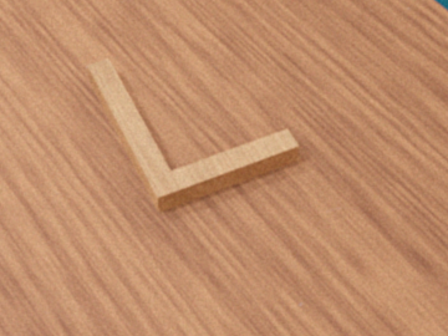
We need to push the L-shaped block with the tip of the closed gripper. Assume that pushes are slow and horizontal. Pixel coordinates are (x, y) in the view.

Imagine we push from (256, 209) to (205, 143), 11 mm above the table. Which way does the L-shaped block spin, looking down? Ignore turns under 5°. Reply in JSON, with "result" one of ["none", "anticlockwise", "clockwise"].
{"result": "anticlockwise"}
